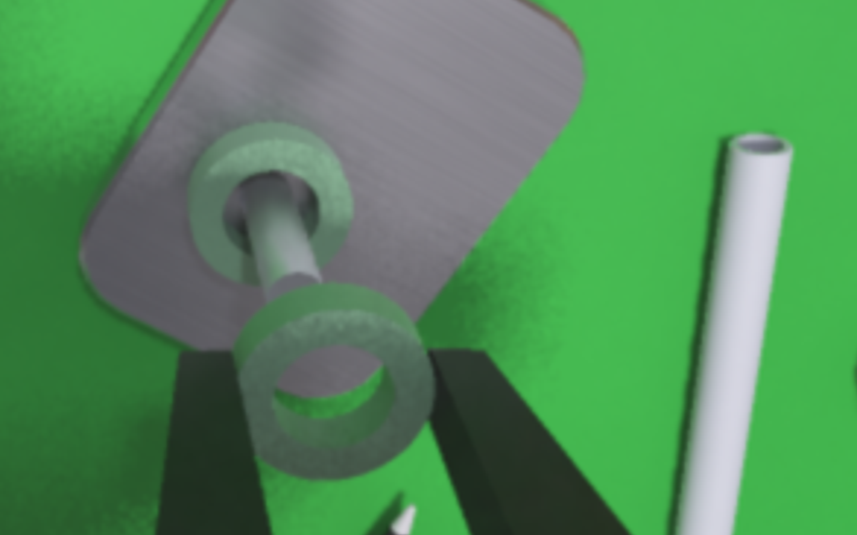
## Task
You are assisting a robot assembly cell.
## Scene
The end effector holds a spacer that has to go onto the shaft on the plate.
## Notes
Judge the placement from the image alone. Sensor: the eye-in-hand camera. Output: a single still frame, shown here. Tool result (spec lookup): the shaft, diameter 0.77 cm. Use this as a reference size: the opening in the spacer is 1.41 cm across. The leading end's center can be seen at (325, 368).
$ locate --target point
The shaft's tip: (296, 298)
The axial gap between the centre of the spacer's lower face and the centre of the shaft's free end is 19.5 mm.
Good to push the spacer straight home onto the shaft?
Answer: Yes. It's lined up and straight, so guide it straight on.
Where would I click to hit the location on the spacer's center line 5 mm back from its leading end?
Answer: (331, 389)
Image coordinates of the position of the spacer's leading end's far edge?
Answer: (347, 445)
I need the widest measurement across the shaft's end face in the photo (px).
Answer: 59
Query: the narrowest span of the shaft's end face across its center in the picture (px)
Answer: 51
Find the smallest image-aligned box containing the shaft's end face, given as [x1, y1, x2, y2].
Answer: [266, 272, 325, 324]
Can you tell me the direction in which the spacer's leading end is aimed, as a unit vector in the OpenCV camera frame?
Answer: [-0.03, -0.49, 0.87]
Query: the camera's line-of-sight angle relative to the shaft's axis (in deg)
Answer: 29
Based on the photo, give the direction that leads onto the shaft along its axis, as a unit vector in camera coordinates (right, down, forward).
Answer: [-0.03, -0.48, 0.87]
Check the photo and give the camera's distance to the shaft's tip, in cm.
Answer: 21.7 cm
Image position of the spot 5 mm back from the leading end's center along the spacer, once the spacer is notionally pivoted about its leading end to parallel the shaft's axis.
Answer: (331, 389)
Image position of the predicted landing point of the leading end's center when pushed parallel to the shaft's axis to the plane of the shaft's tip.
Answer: (302, 291)
